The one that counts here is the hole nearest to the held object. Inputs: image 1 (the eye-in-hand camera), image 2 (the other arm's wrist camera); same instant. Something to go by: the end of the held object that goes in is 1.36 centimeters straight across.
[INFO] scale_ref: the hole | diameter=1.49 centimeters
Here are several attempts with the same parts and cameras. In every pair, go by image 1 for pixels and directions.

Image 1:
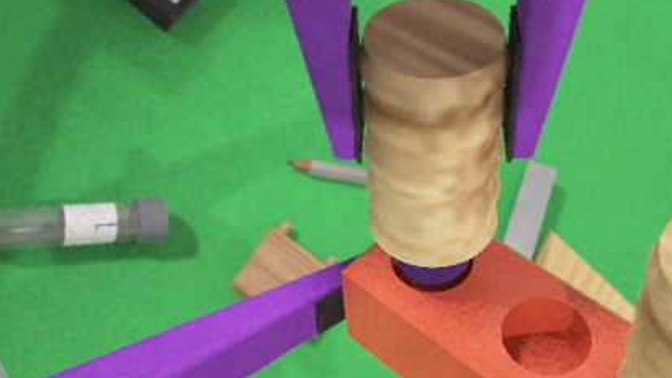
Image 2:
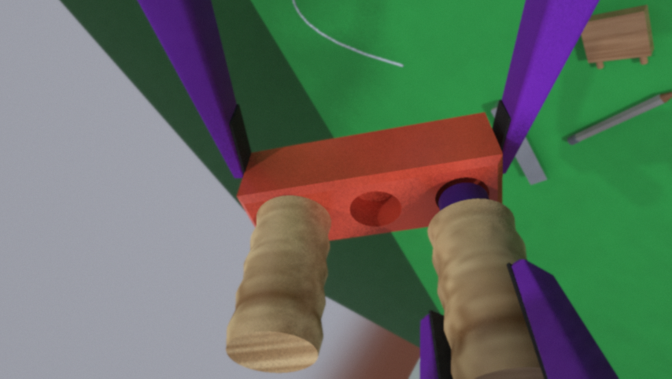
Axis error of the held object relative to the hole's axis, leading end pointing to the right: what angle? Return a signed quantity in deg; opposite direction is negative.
0.0
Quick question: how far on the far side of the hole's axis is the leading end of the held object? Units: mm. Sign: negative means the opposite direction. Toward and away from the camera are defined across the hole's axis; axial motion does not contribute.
0.0
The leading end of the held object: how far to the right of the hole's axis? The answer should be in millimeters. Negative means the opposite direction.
0.0

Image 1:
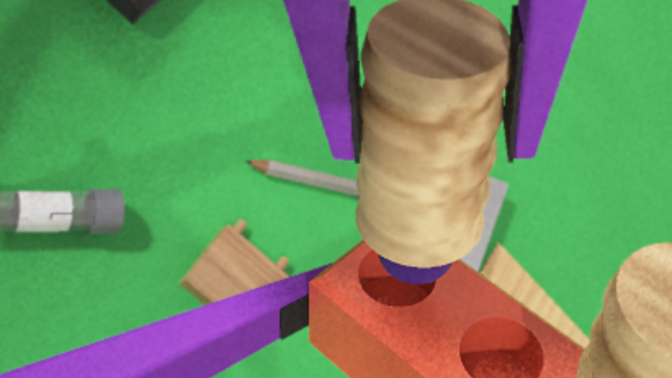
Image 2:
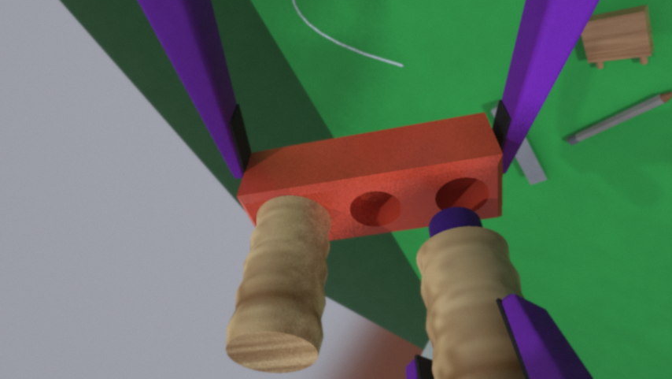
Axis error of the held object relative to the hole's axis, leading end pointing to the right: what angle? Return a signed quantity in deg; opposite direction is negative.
0.9
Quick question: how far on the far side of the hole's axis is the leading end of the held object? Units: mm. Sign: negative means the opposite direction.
-2.6
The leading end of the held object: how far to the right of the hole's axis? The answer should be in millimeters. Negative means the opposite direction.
2.9
